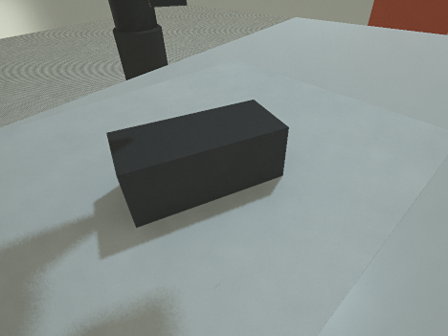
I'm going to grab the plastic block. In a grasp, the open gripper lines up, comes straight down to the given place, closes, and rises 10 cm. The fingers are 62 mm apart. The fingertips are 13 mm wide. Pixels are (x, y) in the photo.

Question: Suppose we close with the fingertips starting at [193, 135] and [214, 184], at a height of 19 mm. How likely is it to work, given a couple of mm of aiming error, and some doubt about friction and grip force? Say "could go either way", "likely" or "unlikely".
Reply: likely
